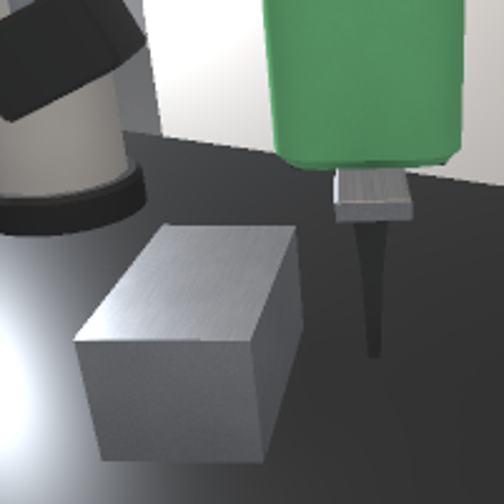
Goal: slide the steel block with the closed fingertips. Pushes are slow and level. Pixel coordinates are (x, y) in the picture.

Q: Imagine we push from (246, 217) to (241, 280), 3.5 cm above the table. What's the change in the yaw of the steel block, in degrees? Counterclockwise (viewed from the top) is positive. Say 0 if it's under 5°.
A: -9
